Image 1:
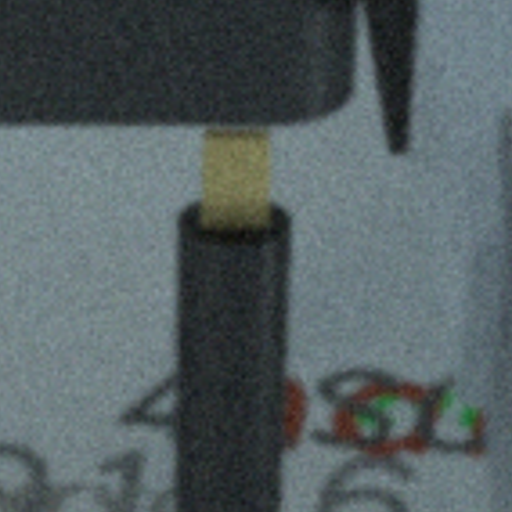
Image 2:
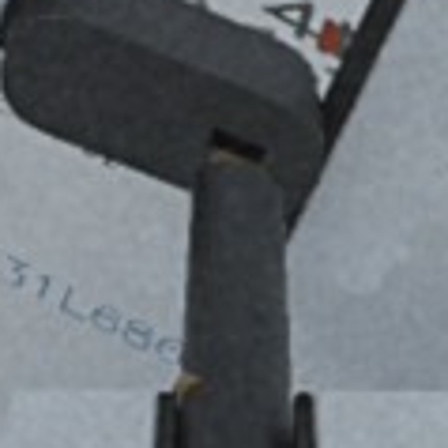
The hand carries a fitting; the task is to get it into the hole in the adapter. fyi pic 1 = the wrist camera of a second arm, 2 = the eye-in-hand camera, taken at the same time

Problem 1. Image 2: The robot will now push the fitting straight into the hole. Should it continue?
Yes. It's lined up and straight, so push it straight in.
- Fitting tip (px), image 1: (237, 133)
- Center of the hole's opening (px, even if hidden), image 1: (235, 84)
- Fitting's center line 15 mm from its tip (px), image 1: (232, 332)
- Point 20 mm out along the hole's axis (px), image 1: (229, 352)
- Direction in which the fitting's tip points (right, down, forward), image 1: [0.00, -0.92, -0.40]
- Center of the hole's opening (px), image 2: (236, 147)
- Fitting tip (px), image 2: (238, 165)
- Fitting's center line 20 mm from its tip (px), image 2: (237, 269)
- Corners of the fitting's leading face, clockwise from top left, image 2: (216, 148), (265, 168), (259, 181), (210, 161)
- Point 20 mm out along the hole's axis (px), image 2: (235, 248)
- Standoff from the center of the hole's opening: 4 mm
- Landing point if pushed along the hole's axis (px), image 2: (238, 148)
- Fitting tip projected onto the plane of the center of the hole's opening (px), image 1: (238, 83)
